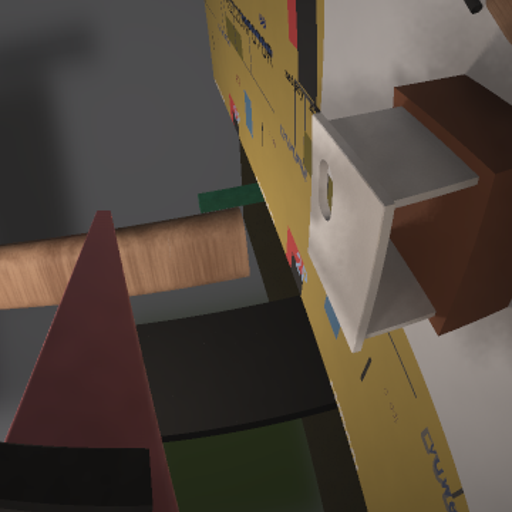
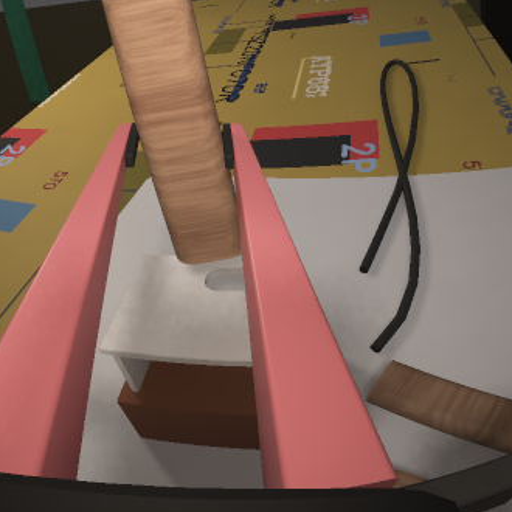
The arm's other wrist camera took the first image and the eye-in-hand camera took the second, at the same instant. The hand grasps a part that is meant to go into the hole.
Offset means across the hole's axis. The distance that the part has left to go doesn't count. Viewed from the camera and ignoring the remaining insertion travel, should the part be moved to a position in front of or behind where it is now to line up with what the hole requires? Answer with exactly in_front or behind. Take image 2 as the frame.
behind
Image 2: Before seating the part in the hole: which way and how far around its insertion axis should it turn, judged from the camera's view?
clockwise 12.6°
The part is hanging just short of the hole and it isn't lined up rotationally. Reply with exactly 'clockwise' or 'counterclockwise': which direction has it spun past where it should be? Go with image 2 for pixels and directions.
counterclockwise
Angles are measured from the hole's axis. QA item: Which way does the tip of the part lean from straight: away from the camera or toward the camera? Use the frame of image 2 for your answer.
The tip leans 1.6° toward the camera.
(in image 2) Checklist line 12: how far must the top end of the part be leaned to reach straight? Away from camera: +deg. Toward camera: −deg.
-1.6°
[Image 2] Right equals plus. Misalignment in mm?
-6 mm
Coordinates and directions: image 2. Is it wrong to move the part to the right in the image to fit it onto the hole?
No
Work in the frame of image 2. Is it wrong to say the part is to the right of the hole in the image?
Yes
